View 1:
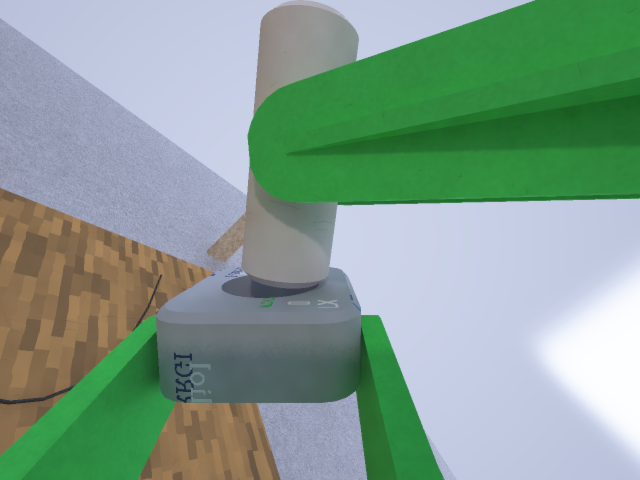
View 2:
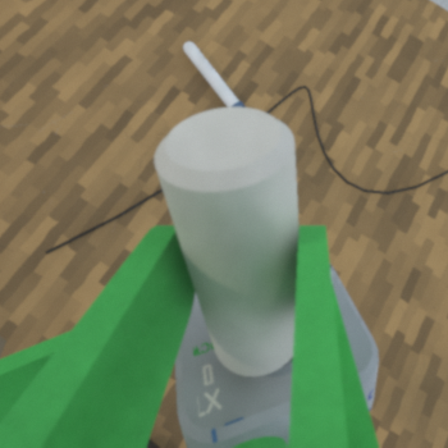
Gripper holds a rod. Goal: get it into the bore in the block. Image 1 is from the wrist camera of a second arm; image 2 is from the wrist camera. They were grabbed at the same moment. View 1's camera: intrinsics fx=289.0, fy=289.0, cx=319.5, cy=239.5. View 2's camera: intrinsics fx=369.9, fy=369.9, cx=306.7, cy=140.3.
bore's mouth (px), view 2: x=267, y=321
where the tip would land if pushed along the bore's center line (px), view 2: x=259, y=338
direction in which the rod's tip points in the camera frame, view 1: [-0.12, 0.98, 0.16]

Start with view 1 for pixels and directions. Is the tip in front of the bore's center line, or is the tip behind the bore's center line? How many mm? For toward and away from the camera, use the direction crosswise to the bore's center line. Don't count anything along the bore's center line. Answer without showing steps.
in front, 3.6 mm

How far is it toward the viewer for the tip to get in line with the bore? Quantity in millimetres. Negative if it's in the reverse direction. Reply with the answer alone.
-3.6
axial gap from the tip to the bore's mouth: 2.6 mm
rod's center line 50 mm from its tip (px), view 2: x=230, y=172

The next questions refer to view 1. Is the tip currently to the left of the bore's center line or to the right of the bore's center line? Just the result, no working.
right

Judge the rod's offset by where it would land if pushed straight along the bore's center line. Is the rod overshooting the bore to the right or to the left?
right

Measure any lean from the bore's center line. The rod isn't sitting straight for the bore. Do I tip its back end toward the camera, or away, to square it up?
Away

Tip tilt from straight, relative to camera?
4° away from the camera.
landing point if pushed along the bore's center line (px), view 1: x=285, y=286
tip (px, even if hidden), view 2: x=259, y=331
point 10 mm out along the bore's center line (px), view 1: x=270, y=245

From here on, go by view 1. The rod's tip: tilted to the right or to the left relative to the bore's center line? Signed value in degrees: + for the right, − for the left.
-6

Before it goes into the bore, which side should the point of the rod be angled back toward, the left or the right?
It should be angled back toward the right.
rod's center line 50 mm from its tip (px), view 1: x=307, y=63
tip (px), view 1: x=285, y=276
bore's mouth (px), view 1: x=271, y=283
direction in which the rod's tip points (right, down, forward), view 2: [0.02, 0.82, 0.57]

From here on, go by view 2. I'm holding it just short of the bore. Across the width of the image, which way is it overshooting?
To the left.
